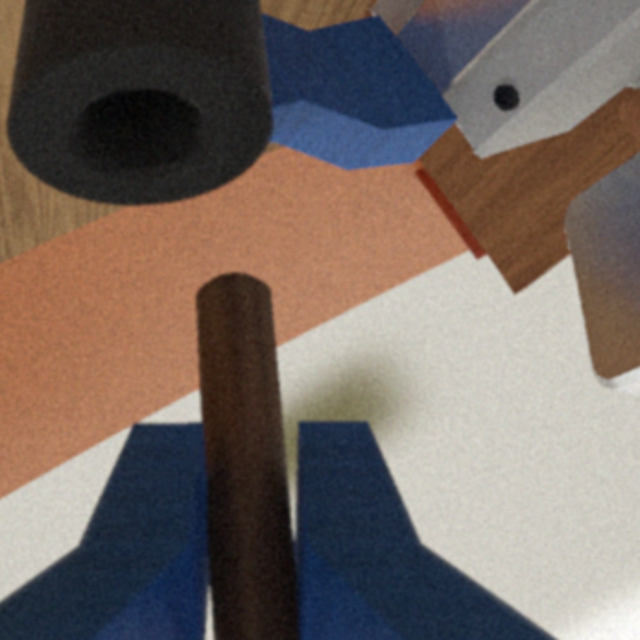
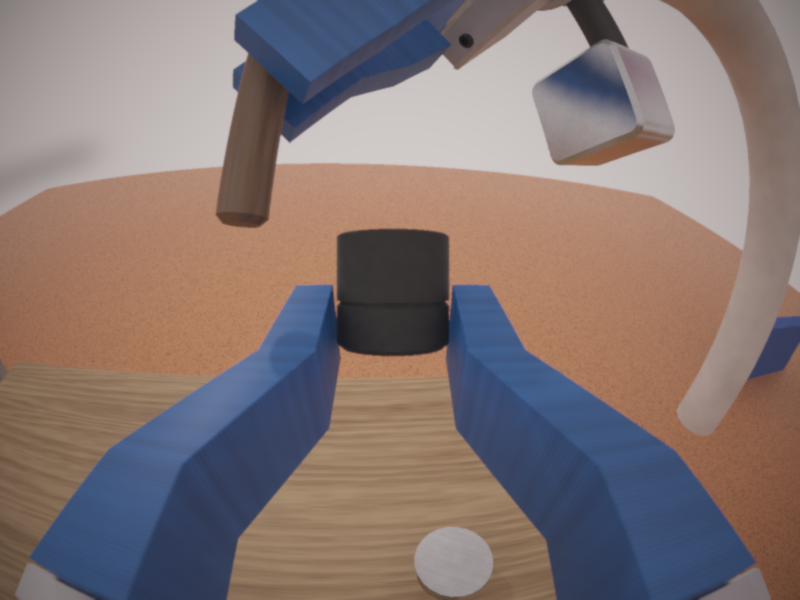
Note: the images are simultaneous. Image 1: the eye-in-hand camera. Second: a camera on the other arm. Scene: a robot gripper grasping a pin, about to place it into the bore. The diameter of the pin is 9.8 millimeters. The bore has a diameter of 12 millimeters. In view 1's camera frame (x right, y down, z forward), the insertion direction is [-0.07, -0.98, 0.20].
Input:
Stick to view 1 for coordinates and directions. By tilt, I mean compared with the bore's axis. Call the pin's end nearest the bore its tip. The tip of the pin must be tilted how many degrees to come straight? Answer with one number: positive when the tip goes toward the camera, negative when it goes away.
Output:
+5°
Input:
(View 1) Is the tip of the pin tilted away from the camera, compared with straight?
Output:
Yes
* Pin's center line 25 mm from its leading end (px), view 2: (262, 97)
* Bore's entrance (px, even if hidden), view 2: (392, 235)
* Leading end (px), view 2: (241, 224)
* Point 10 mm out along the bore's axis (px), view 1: (139, 229)
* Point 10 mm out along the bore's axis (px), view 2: (392, 190)
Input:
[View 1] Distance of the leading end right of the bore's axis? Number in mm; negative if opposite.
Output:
9.2
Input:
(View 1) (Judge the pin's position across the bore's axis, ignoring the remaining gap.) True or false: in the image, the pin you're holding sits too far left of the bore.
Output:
False
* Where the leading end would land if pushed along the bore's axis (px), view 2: (241, 227)
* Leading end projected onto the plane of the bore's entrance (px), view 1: (232, 283)
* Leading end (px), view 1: (233, 287)
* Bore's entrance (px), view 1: (139, 137)
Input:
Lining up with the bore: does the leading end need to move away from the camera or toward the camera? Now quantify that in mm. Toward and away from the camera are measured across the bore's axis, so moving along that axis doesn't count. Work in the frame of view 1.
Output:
Toward, 31.2 mm
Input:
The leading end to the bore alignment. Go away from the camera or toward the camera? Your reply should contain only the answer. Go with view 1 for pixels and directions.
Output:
Toward
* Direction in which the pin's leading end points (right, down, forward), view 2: [-0.08, 1.00, 0.03]
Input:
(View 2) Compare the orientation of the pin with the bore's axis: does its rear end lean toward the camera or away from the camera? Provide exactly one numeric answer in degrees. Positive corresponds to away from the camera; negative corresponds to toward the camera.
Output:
1
